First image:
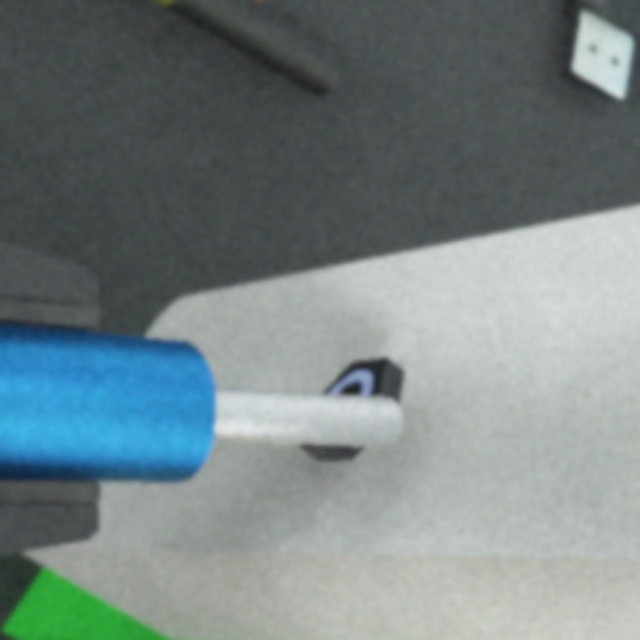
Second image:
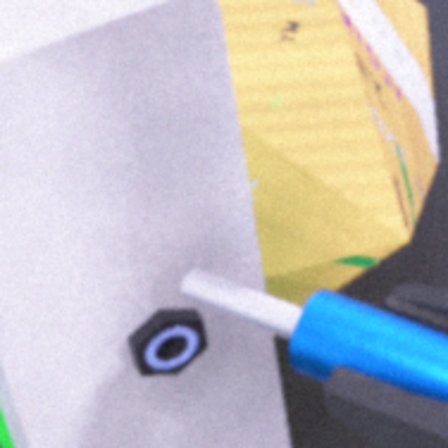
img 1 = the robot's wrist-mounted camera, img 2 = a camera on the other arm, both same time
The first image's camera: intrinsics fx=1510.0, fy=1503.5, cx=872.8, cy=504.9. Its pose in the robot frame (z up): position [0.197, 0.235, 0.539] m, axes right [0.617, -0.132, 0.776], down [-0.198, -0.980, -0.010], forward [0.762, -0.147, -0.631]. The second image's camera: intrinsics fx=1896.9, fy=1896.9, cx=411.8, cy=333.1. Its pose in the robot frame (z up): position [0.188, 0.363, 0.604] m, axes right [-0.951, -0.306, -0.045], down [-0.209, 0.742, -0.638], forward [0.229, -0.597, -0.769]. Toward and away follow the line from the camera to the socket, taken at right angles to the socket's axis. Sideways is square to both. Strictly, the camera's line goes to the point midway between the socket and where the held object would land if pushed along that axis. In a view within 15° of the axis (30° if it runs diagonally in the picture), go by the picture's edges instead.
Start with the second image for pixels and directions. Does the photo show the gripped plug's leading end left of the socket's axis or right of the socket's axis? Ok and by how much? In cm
right, 0.58 cm
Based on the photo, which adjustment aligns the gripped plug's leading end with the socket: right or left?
left
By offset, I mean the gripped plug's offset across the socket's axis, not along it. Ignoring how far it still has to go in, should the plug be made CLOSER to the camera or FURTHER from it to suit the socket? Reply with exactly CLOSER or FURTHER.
FURTHER
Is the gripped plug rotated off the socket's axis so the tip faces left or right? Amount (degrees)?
left, 32.7°
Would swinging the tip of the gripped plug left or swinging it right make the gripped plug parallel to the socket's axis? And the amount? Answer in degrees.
right, 32.7°
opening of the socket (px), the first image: (343, 402)
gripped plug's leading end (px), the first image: (393, 422)
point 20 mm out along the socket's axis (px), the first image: (151, 253)
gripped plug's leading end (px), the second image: (187, 282)
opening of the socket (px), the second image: (171, 348)
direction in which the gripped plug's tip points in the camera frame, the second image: [-0.87, -0.33, 0.37]
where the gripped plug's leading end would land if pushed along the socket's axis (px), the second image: (184, 277)
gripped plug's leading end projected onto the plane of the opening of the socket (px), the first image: (401, 429)
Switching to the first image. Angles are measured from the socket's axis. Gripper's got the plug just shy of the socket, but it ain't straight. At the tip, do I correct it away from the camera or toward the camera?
Toward
